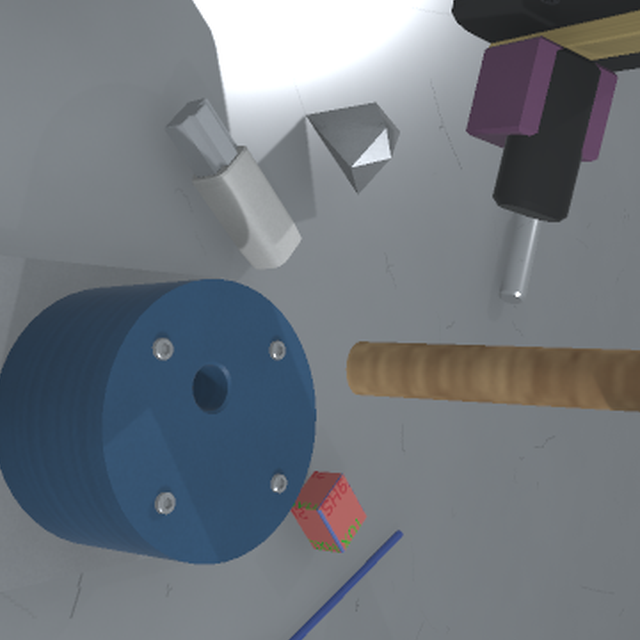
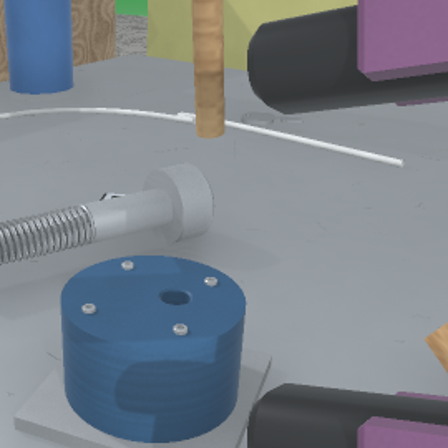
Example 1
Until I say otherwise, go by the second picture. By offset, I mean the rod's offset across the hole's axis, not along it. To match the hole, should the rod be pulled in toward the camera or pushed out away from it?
Pulled in
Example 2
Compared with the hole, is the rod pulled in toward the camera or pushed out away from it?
Pushed out
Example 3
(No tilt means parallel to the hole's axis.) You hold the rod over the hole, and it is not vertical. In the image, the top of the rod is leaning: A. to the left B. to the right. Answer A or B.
A
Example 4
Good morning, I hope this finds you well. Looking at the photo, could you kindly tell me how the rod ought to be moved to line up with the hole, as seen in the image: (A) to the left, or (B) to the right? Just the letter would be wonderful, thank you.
A
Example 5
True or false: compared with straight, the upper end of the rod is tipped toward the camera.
True
